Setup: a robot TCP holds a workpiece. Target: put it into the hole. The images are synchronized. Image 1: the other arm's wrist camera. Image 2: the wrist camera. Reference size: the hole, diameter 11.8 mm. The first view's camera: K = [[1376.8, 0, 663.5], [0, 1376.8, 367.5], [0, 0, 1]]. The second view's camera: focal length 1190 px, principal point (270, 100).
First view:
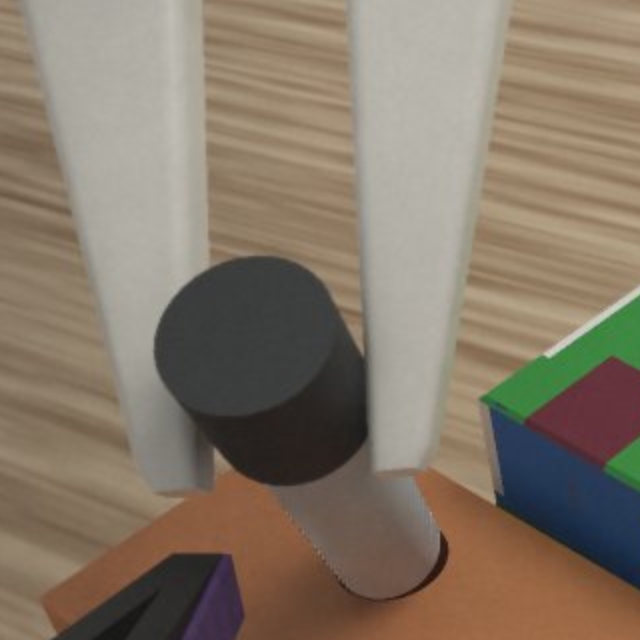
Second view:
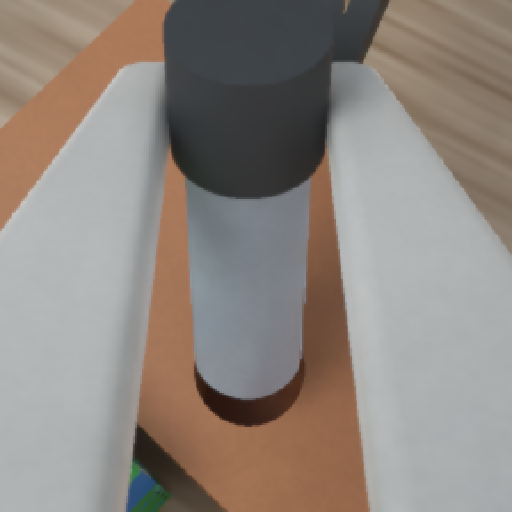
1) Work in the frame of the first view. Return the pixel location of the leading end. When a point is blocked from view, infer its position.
(388, 549)
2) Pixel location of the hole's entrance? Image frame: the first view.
(391, 558)
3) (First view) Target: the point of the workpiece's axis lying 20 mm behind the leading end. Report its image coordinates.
(336, 471)
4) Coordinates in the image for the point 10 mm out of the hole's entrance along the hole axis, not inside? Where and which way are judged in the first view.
(373, 487)
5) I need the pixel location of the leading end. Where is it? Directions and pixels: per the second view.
(247, 357)
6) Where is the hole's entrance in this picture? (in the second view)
(249, 369)
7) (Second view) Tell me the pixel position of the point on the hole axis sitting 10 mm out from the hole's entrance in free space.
(246, 352)
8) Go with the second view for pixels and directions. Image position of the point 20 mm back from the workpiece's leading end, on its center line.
(248, 235)
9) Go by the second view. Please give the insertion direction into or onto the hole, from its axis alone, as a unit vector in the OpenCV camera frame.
[0.01, 0.38, 0.93]
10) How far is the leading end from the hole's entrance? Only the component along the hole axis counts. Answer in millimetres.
2.2 mm
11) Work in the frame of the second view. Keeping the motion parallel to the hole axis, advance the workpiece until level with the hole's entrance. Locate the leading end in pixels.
(248, 360)
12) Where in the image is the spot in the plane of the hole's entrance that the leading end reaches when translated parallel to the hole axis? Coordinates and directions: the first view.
(391, 564)
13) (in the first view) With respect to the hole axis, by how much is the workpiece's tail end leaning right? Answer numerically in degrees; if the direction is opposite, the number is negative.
-8
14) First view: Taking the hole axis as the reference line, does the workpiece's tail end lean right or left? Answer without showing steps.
Left
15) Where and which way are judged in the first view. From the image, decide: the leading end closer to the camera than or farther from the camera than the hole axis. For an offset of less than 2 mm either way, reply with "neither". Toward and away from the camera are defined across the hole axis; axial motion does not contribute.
neither
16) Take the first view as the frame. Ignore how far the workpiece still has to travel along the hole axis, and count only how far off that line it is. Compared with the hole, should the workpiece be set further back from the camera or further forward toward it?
Further back
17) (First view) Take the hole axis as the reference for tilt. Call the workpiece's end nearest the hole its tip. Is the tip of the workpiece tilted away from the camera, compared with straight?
Yes
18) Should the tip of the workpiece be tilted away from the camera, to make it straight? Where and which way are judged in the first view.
No
